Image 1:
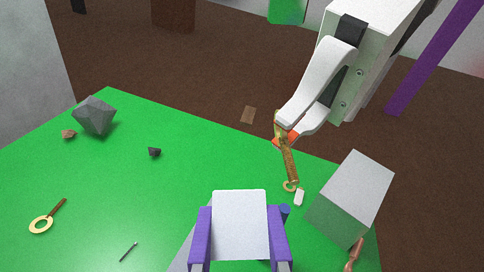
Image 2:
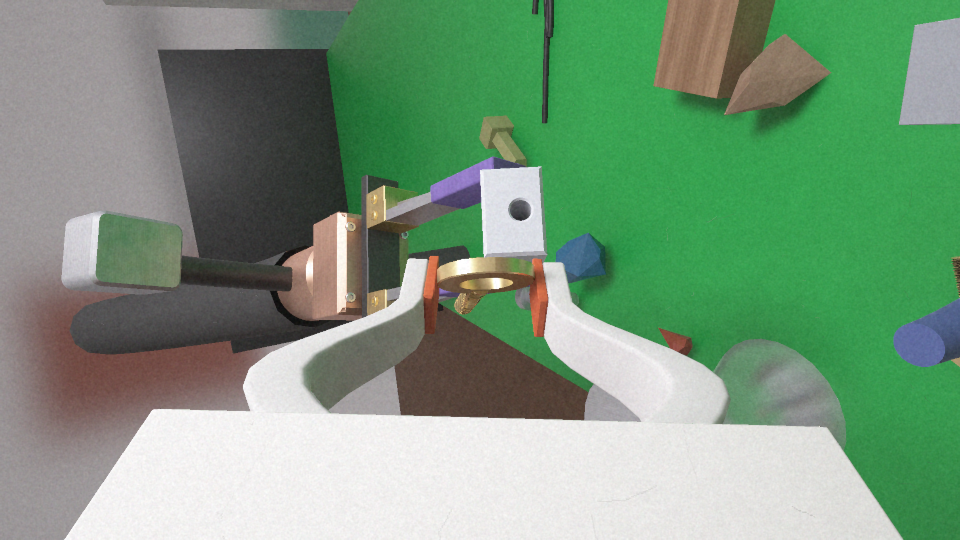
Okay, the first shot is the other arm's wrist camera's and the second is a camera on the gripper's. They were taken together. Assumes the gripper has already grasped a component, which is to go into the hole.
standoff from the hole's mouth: 1 mm
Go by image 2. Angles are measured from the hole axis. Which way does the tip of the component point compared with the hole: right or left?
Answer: Left
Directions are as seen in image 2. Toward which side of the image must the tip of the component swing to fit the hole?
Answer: Right
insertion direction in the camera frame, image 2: [0.04, 0.16, 0.99]
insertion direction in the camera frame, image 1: [0.03, 0.90, -0.44]
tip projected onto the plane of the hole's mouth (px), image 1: [294, 184]
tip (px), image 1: [294, 183]
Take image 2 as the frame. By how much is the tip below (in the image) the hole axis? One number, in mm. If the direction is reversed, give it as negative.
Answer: 32
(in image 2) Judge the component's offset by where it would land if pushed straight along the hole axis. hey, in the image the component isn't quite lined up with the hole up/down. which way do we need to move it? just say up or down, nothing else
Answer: up
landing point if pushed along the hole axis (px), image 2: [463, 305]
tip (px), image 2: [463, 305]
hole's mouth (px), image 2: [520, 209]
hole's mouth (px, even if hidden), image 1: [238, 194]
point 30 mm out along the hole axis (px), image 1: [237, 149]
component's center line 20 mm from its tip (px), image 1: [286, 153]
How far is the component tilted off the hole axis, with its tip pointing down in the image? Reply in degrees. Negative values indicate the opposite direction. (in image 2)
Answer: 5
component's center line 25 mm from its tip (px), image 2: [476, 289]
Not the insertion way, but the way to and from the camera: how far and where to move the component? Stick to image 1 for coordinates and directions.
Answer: 17 mm farther from the camera
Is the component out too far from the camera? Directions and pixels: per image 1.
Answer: No
